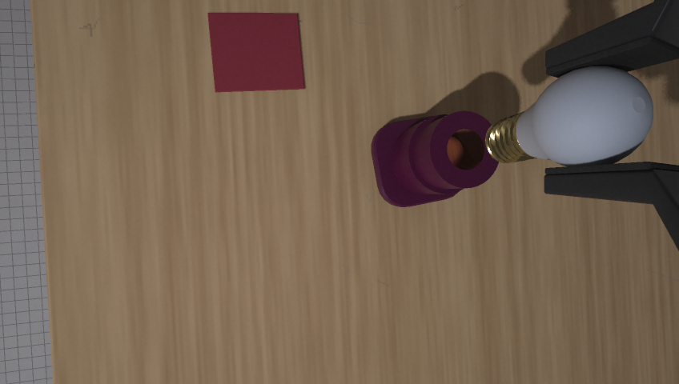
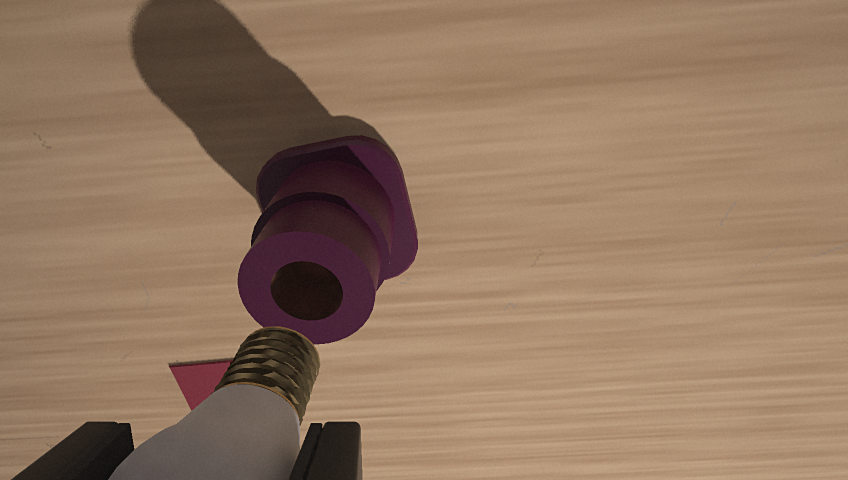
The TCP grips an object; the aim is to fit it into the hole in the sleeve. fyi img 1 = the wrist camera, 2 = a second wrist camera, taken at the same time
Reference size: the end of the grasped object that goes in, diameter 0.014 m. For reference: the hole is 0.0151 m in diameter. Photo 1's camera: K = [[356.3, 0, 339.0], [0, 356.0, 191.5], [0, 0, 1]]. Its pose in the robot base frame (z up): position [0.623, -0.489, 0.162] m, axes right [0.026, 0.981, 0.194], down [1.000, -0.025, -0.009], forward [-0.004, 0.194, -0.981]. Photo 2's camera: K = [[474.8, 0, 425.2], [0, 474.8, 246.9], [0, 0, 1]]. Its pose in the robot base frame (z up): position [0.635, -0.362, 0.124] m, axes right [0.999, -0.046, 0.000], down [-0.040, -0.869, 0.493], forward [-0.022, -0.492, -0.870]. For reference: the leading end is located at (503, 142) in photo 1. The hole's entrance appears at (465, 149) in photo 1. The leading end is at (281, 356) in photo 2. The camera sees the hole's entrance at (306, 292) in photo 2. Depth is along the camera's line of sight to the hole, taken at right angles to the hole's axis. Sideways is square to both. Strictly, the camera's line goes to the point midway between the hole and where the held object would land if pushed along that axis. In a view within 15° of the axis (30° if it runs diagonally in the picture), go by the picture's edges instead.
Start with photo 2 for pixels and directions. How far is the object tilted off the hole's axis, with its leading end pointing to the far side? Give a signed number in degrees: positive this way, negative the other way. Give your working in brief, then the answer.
If it were straight, the object would be seen about 45° from end-on
It's seen about 44° from end-on
Its back end leans 45 - 44 = 1° to the near side, so its leading end points to the far side
Final answer: 1
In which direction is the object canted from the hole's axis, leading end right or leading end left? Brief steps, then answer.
Leading end at (281, 356)
20 mm back along its center line: (235, 455)
If it were straight, that would be at (242, 459)
The difference has a component of 8.0 px left
At about 7.62 px/mm, that's 8.0 / 7.62 = 1.0 mm
Its back end leans asin(1.0 / 20) = 3° that way, so its leading end points right
Final answer: right
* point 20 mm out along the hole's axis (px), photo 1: (500, 141)
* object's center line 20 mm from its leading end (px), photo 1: (555, 127)
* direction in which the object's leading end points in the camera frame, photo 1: [-0.23, 0.05, 0.97]
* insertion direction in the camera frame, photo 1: [-0.19, 0.01, 0.98]
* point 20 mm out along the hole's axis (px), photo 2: (281, 358)
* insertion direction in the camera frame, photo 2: [0.00, -0.49, 0.87]
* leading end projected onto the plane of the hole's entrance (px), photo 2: (307, 289)
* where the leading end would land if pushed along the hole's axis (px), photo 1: (467, 150)
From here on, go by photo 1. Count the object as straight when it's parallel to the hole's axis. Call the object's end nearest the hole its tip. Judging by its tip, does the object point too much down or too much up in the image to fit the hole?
down
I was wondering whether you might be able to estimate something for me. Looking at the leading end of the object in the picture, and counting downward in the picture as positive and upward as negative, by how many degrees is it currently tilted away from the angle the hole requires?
+2°
